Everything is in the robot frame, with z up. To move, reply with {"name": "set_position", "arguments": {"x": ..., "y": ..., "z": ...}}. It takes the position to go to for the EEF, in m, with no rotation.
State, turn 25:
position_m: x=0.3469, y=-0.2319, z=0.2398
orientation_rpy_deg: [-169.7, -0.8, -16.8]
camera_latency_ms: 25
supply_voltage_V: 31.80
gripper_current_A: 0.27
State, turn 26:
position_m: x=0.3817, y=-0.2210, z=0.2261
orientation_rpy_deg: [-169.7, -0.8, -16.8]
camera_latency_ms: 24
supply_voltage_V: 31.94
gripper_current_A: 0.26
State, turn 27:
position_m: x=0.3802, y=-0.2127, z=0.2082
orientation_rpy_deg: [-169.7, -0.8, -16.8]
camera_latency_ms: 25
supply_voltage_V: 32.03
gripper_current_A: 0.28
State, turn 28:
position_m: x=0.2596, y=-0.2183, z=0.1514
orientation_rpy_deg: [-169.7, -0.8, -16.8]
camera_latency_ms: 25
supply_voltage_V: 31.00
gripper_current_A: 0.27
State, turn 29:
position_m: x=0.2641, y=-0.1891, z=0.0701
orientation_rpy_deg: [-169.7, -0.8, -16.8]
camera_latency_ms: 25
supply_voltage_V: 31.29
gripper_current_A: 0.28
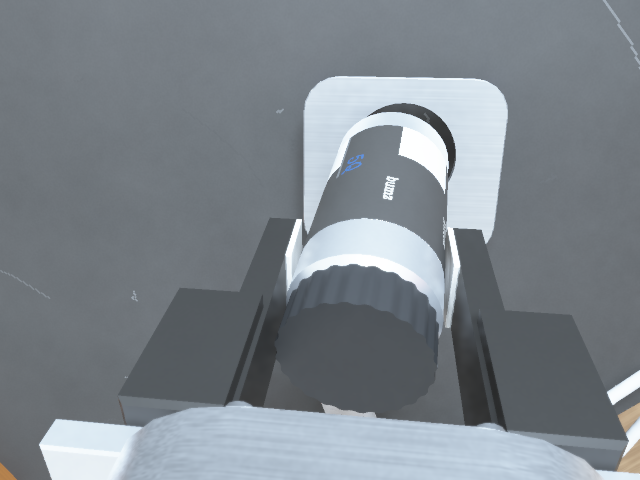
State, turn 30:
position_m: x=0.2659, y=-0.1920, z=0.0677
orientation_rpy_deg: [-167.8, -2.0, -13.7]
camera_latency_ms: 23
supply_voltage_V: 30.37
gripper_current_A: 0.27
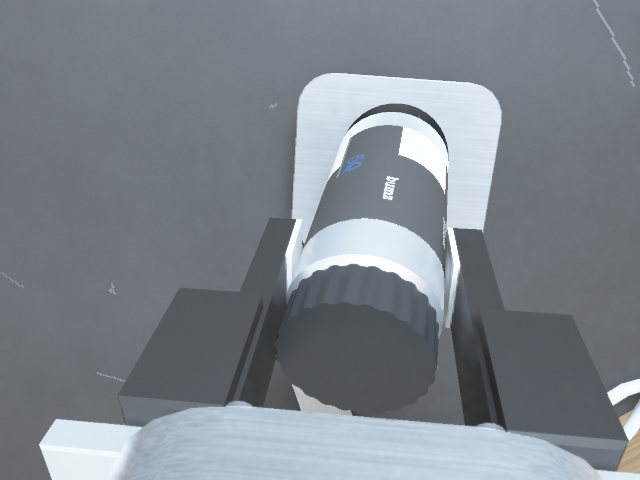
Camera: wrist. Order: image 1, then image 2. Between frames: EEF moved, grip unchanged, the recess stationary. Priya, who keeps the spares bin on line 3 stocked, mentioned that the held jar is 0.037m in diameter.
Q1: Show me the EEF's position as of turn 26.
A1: x=0.3817, y=-0.2210, z=0.2261
